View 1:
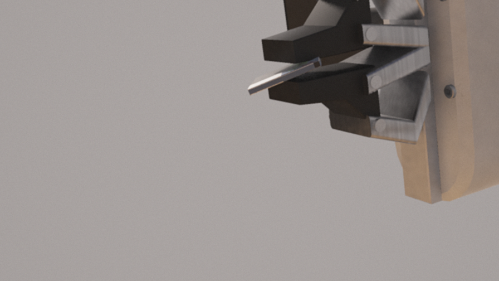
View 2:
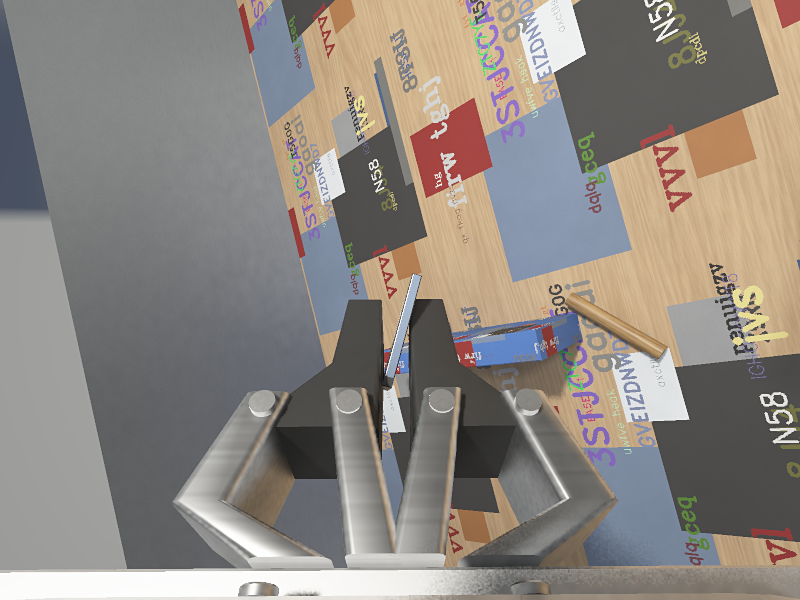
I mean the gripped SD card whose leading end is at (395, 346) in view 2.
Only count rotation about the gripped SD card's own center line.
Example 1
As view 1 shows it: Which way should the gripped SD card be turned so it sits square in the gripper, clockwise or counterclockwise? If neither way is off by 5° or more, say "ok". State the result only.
Clockwise
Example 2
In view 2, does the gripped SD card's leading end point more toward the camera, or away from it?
Away
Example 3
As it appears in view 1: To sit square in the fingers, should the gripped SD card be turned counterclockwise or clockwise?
Clockwise
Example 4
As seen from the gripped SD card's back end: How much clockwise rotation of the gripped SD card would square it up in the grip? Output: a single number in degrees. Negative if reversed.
-15.4
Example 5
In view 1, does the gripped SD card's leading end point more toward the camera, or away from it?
Toward
